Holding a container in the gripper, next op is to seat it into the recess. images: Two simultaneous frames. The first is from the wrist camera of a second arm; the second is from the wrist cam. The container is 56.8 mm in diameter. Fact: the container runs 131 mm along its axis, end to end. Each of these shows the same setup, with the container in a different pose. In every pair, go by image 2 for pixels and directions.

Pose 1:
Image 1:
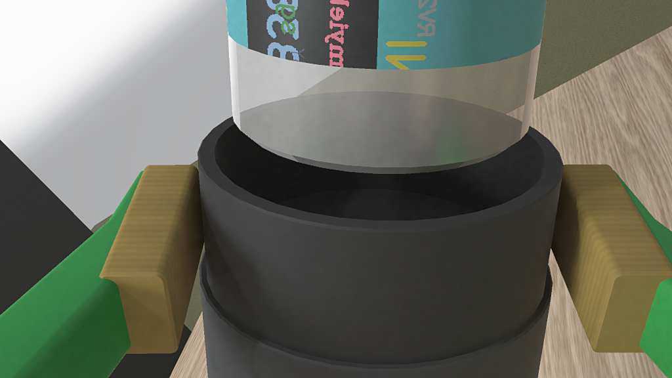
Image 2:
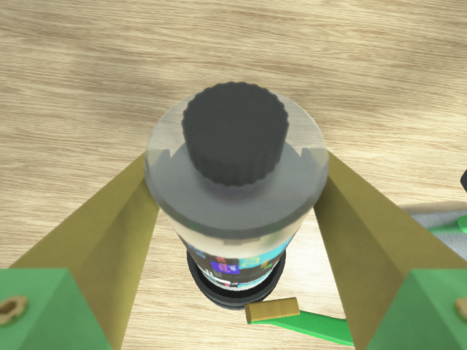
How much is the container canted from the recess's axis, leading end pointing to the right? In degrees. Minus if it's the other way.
0

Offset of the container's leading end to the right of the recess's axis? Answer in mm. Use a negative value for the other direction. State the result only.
0.0

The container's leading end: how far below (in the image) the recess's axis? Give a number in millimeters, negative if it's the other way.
0.0
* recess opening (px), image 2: (236, 248)
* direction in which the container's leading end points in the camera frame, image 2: [0.03, 0.50, 0.86]

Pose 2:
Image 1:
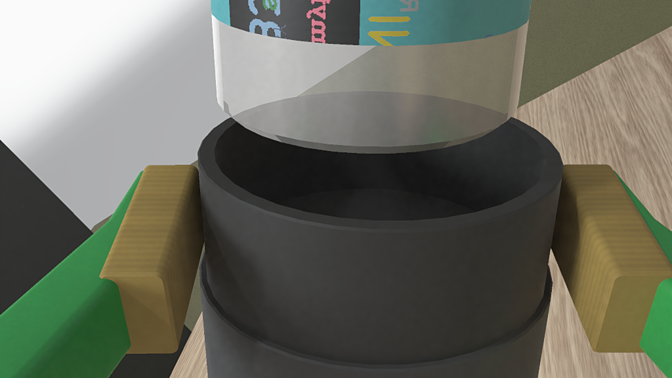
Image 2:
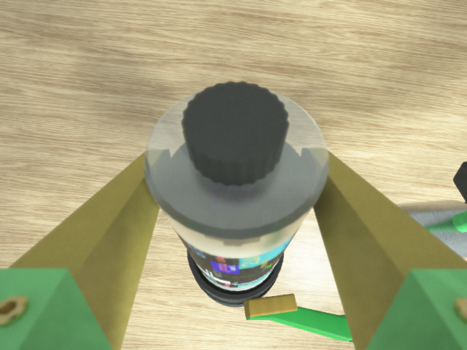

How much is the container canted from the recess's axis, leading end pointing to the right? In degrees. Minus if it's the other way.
0

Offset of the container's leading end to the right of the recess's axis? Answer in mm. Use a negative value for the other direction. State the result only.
0.5

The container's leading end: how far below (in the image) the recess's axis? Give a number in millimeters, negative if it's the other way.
2.7
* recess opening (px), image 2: (235, 246)
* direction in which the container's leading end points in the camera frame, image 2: [0.03, 0.51, 0.86]
